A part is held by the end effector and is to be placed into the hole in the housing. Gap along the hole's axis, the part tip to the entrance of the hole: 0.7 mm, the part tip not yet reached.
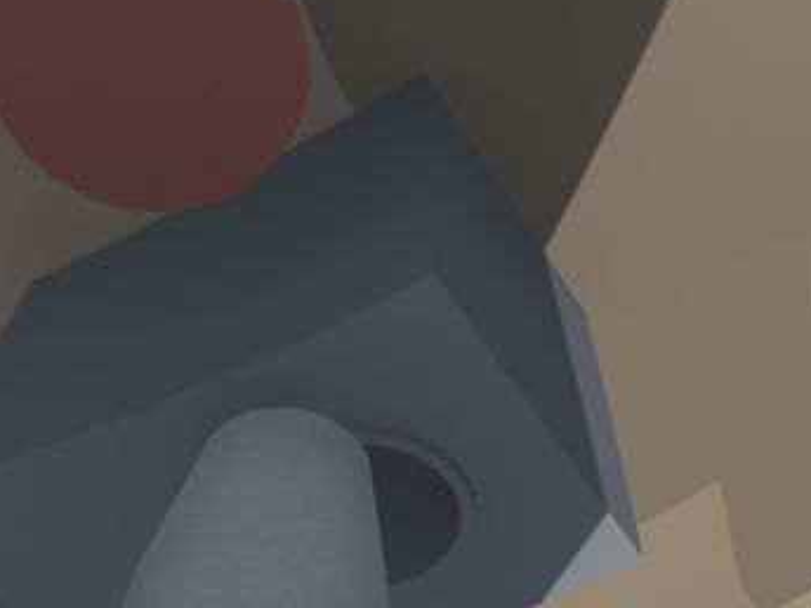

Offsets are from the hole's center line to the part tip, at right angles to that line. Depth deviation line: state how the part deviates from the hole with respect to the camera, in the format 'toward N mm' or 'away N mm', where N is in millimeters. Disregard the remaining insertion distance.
toward 6.7 mm
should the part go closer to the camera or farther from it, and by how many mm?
farther from the camera, 6.7 mm
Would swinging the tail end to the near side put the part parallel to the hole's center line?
no
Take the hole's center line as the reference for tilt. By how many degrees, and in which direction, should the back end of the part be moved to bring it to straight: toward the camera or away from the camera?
3°, away from the camera
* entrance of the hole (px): (351, 521)
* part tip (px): (285, 473)
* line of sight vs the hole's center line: 44°
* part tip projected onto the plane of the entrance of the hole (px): (285, 469)
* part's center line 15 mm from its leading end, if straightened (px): (268, 575)
